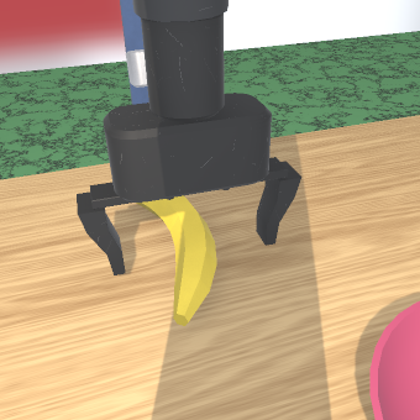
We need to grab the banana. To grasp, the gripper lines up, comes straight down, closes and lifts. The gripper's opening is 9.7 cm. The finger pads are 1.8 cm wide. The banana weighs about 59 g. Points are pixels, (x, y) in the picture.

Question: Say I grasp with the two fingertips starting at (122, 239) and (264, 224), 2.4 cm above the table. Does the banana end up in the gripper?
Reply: No.
